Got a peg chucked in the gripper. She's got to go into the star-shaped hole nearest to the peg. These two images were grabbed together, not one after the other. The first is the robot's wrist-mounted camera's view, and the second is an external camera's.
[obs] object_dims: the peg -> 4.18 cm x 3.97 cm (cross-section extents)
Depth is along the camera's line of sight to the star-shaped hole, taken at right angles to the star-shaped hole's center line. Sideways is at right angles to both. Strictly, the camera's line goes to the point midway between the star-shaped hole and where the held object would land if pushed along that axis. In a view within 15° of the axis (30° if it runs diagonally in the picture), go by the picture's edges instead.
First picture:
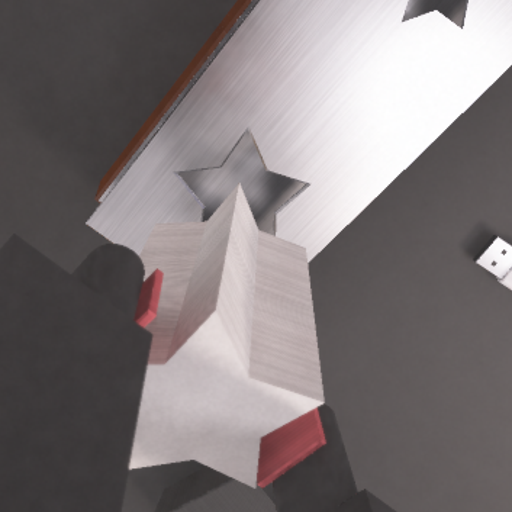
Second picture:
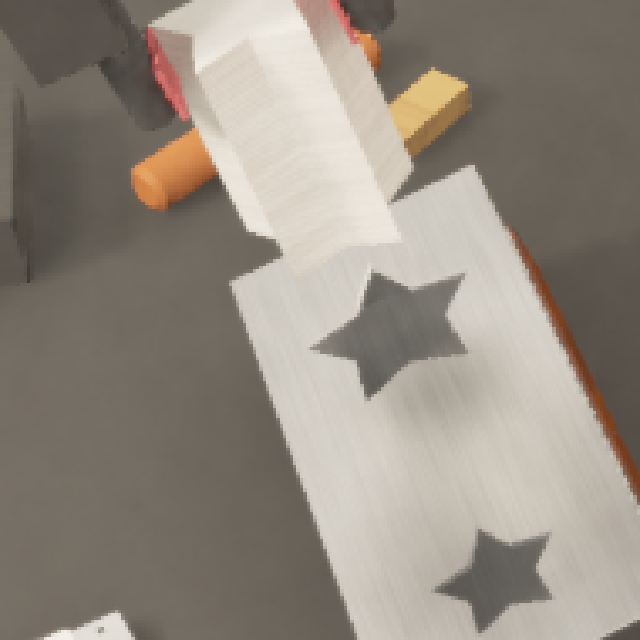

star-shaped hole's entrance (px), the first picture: [241, 200]
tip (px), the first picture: [227, 257]
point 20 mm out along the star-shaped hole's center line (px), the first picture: [244, 221]
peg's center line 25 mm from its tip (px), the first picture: [219, 303]
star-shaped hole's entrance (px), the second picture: [394, 326]
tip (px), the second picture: [336, 216]
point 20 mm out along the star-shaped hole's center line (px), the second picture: [364, 274]
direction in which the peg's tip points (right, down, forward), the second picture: [0.23, 0.70, 0.68]
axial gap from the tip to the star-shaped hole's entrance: 34 mm
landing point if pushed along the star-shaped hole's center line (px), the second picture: [388, 305]
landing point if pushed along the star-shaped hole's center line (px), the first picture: [225, 215]

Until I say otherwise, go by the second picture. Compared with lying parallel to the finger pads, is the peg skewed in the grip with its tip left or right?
left

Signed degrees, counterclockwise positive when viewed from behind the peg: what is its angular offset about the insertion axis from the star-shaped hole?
-3

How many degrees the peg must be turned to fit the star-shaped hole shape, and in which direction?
3° counterclockwise

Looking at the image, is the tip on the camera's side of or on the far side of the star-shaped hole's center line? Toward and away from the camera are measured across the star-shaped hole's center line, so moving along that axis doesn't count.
far side

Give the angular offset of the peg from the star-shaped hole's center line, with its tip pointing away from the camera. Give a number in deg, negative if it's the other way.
-4

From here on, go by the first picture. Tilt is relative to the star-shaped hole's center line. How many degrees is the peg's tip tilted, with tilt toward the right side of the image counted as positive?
6°

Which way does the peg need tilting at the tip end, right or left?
Left
